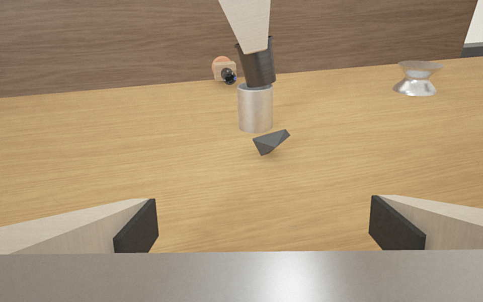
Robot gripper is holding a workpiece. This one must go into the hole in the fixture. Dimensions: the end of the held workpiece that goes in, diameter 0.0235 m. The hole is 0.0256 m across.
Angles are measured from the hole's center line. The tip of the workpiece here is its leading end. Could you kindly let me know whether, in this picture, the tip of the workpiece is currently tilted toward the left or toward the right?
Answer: The tip is tilted toward the right.
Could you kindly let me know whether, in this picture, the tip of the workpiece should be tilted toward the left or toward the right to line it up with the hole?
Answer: The tip should be tilted toward the left.
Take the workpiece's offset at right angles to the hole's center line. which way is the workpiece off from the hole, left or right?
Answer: right
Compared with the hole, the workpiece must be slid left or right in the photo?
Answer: Left
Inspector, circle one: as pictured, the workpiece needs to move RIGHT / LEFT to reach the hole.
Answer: Left
